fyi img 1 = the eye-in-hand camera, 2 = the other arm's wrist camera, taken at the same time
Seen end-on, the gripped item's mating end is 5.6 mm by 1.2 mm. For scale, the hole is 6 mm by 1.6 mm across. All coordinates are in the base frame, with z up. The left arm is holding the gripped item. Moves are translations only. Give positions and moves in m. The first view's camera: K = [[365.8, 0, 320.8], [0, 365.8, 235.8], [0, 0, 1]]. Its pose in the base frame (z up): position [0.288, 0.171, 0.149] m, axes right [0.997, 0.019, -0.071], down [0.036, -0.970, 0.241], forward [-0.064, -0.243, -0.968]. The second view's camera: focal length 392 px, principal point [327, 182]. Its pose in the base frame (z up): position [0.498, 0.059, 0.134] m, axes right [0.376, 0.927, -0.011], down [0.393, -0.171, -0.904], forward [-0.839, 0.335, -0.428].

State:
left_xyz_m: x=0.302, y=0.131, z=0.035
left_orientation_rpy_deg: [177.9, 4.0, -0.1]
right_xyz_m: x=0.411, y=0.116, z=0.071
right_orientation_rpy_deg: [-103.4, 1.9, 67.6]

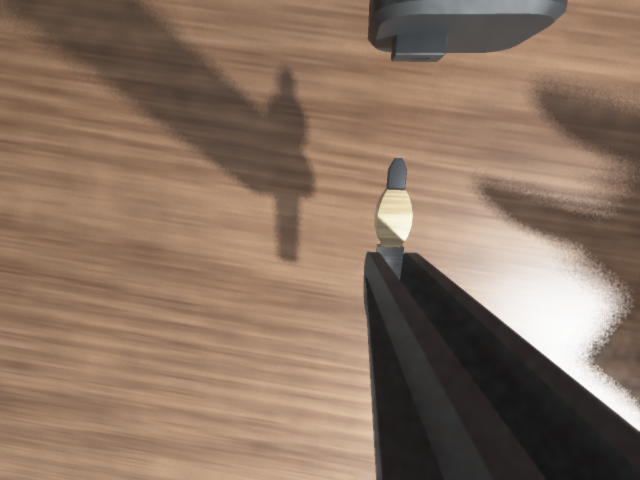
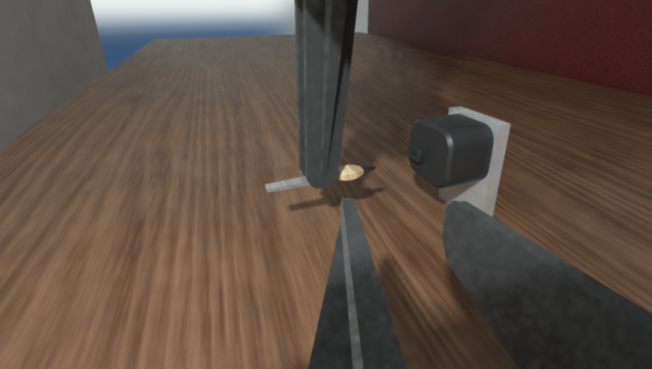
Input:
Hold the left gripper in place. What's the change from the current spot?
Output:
x=0.000, y=0.000, z=0.000
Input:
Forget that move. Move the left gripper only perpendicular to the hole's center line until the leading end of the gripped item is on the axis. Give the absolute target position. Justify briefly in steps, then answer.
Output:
Now at x=0.302, y=0.131, z=0.035
Move by x=0.002, y=0.000, z=0.006
x: 0.302 + 0.002 = 0.304
y: 0.131 + 0.000 = 0.131
z: 0.035 + 0.006 = 0.041
Answer: x=0.304, y=0.131, z=0.041
